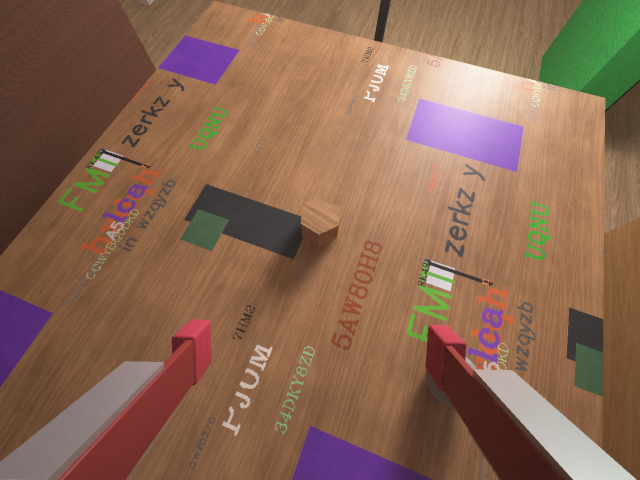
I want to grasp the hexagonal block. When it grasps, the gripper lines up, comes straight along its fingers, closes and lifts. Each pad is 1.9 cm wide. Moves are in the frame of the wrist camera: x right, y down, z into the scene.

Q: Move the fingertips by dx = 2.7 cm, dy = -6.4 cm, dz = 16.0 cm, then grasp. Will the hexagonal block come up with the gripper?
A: Yes

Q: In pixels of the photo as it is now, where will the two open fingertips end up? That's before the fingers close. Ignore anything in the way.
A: [296, 223] and [396, 225]

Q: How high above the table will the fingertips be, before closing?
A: 1.7 cm
